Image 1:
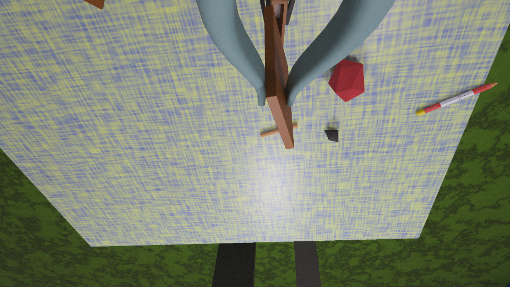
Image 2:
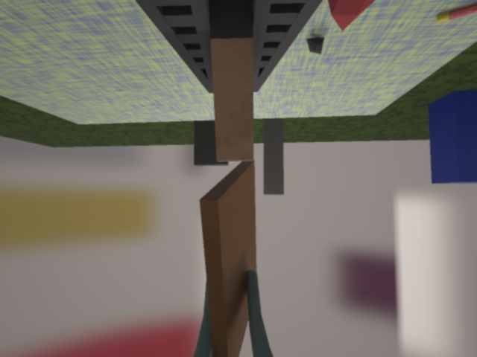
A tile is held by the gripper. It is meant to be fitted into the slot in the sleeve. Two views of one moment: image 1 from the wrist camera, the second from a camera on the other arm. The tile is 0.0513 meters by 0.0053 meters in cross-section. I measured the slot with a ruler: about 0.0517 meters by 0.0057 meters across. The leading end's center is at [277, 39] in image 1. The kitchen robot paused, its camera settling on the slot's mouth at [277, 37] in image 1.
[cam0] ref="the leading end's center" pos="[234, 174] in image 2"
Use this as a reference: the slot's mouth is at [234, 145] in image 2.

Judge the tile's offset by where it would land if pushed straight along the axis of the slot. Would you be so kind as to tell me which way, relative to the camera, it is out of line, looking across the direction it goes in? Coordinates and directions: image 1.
Toward the camera

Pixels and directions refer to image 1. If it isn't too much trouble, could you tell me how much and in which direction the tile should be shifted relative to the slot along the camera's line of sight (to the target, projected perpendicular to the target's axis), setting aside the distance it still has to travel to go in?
6.1 mm away from the camera

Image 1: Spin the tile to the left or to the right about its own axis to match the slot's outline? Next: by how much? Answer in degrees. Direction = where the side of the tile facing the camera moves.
16° right

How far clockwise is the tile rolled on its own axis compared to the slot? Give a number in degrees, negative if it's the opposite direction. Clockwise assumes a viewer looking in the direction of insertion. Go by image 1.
-16

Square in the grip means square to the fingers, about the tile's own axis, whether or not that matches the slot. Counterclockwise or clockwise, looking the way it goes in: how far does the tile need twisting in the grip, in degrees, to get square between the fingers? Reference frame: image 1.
clockwise, 16 degrees

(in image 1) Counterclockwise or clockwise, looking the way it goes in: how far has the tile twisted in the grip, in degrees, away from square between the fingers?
counterclockwise, 16 degrees
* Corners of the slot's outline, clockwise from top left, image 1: [275, 3], [284, 3], [278, 64], [271, 64]
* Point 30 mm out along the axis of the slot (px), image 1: [278, 68]
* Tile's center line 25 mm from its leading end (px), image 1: [278, 66]
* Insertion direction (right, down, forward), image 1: [0.01, -0.86, 0.51]
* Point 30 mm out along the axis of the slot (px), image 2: [236, 217]
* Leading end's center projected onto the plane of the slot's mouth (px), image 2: [233, 148]
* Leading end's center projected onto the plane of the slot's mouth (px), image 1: [277, 30]

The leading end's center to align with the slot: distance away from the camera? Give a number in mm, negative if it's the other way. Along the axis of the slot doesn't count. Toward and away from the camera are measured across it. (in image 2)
6.1

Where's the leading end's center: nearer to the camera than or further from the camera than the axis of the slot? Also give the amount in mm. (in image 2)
6.1 mm nearer

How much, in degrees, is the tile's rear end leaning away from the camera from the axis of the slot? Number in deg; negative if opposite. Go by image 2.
-1

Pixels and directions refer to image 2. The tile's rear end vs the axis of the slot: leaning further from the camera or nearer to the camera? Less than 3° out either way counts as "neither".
neither
